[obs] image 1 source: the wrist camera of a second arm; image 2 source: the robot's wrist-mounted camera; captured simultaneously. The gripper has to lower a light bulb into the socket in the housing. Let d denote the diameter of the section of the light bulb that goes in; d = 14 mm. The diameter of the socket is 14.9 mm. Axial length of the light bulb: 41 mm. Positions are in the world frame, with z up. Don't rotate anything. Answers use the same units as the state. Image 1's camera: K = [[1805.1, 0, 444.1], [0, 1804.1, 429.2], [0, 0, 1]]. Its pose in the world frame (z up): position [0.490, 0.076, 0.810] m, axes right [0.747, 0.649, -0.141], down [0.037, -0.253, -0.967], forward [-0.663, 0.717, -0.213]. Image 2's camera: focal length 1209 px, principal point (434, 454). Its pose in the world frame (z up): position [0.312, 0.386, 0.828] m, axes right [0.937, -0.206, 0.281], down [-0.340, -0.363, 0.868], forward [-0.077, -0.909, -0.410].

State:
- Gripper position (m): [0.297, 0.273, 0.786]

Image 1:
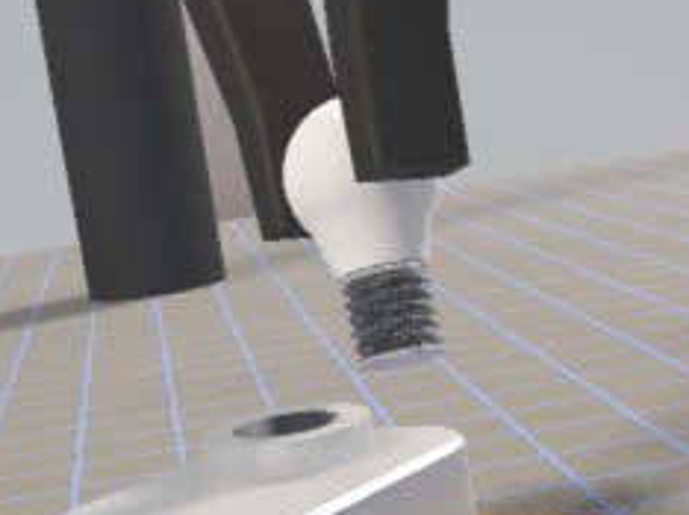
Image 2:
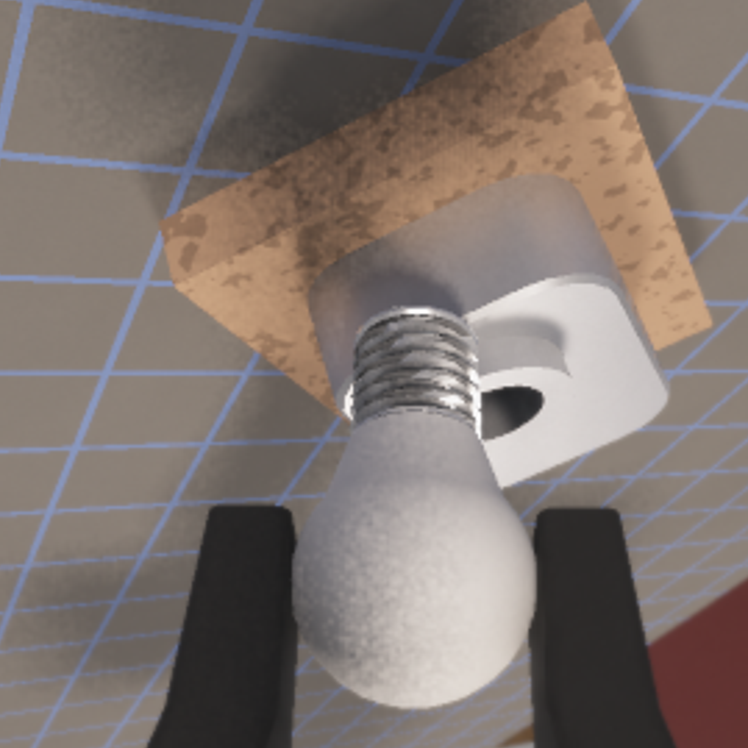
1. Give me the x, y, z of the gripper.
[0.297, 0.273, 0.786]
